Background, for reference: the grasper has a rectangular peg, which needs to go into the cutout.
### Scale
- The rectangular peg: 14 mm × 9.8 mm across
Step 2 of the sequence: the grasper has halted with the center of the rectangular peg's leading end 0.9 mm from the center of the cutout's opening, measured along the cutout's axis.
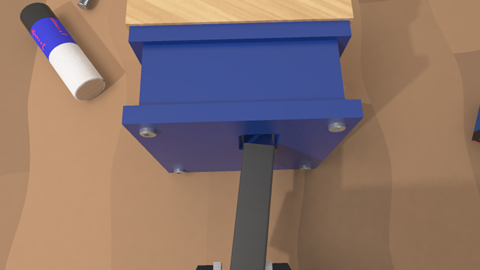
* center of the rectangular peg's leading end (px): [258, 150]
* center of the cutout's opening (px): [259, 142]
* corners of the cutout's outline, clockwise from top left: [240, 135], [280, 134], [275, 148], [240, 149]
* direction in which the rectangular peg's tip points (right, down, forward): [0.11, -0.94, 0.32]
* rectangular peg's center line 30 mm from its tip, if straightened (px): [262, 246]
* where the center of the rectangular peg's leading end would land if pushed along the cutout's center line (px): [258, 147]

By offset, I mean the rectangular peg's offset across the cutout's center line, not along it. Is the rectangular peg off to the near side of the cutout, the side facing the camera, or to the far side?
far

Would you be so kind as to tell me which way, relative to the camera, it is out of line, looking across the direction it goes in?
Away from the camera

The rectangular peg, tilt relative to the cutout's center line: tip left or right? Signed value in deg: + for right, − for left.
+8

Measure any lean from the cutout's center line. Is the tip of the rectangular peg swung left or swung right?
It's swung right.

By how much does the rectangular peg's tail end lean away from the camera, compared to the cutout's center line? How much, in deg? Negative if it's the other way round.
-1
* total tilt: 8°
